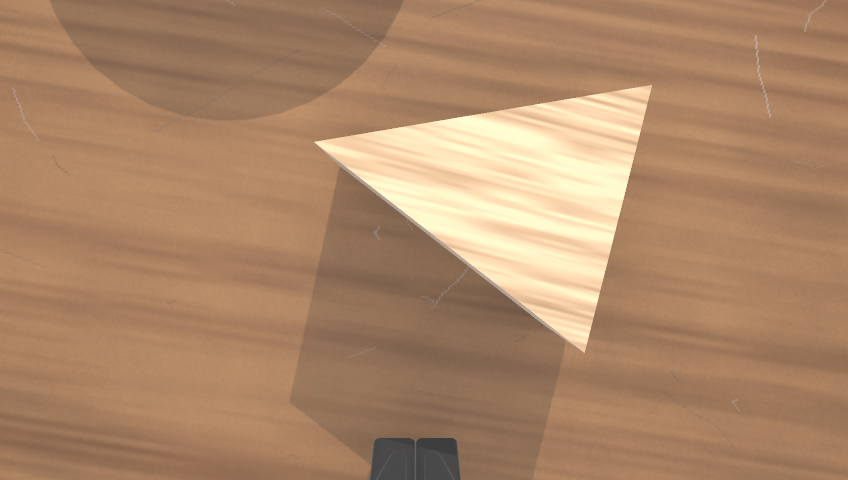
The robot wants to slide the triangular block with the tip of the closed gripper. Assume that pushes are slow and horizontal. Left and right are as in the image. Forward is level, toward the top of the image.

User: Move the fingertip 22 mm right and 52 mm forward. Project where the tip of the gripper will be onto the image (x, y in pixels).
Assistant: (503, 253)

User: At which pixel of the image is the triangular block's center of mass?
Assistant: (502, 199)

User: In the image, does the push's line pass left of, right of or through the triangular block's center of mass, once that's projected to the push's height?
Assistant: Right of it

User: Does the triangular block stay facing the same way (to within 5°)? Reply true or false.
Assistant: false
